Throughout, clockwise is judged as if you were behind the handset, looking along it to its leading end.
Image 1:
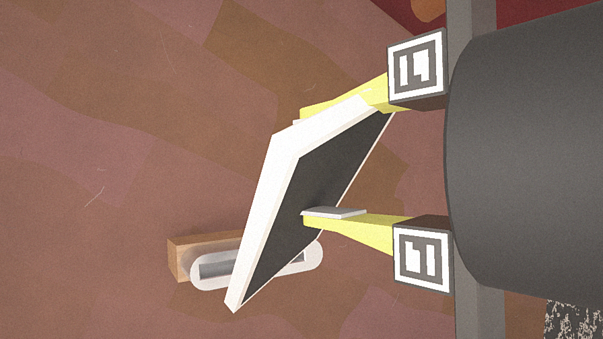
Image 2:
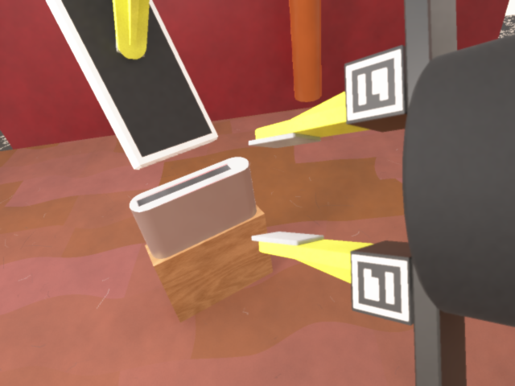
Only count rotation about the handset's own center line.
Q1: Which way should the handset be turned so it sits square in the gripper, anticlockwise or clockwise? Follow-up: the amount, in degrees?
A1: clockwise, 30.9°
